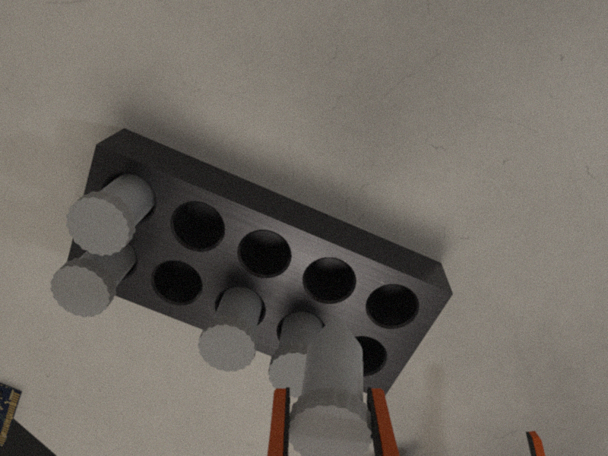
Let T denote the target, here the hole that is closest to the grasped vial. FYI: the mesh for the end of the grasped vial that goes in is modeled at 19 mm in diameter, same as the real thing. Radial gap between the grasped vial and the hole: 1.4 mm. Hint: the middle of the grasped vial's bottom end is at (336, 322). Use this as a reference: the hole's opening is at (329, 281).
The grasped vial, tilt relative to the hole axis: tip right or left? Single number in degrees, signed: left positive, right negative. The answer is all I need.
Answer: -2
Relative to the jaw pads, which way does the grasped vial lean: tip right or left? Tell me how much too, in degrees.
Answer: 6° right
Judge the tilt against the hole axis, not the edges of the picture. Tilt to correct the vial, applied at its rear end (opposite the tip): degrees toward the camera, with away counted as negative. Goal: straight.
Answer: 2°
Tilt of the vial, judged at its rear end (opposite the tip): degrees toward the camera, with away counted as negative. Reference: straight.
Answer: -2°
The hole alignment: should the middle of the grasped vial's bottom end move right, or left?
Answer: left
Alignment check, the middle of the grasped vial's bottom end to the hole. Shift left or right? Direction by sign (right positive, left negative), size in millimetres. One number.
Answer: -4
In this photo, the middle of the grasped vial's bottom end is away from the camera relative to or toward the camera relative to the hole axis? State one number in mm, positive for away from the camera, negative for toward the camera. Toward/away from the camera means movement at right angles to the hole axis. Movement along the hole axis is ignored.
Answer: -3
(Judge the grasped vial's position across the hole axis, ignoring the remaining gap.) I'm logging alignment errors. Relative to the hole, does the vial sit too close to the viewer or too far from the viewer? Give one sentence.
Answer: It sits too close to the viewer.
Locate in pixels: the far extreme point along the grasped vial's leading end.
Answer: (336, 327)
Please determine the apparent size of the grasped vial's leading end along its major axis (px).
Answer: 13
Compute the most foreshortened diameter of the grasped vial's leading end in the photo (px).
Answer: 10
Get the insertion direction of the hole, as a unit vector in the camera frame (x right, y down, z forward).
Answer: [0.07, -0.41, 0.91]
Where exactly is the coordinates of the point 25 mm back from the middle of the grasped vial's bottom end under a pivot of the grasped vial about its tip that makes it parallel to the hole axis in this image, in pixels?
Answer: (335, 367)
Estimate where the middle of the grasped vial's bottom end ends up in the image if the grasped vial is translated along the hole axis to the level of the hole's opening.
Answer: (337, 275)
